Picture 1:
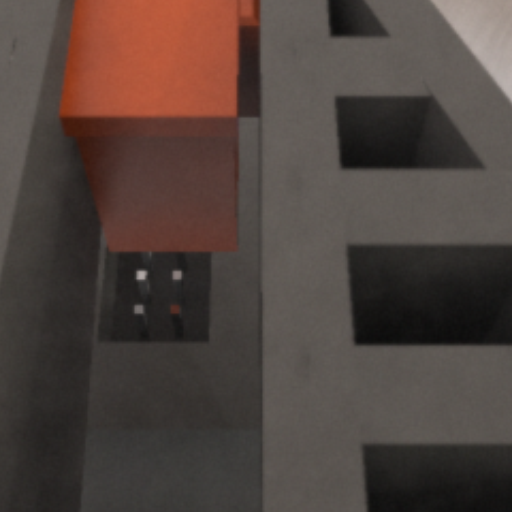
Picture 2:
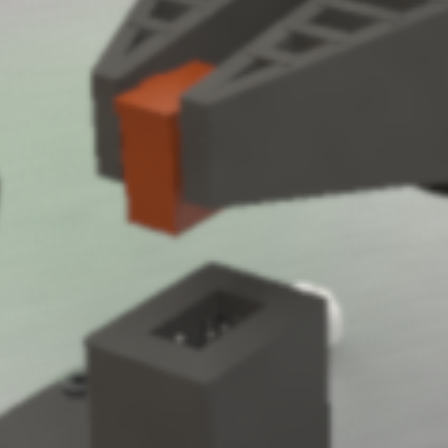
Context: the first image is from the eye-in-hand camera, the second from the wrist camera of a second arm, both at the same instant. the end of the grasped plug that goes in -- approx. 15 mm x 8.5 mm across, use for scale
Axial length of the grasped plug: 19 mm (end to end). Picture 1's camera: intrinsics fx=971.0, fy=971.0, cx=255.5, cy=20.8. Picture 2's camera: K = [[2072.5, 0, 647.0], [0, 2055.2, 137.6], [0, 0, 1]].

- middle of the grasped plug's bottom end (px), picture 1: (179, 154)
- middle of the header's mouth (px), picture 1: (158, 251)
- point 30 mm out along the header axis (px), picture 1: (118, 44)
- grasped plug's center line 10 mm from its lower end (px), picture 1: (169, 76)
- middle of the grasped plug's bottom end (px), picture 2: (187, 211)
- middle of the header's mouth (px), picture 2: (208, 318)
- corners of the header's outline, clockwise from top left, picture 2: (147, 333), (217, 288), (268, 304), (199, 350)
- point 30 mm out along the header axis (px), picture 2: (200, 125)
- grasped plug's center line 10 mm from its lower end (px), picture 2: (184, 146)
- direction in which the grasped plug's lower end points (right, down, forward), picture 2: [-0.05, 0.91, 0.40]
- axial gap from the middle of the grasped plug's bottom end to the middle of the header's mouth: 16.3 mm
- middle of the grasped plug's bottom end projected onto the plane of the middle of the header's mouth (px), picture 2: (192, 314)
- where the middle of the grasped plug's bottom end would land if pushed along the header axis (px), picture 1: (191, 248)
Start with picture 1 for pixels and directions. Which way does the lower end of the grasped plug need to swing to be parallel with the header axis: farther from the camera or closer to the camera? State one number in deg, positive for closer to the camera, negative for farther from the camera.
0.1
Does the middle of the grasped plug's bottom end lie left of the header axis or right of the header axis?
right
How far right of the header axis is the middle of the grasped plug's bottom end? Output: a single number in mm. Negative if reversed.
2.7
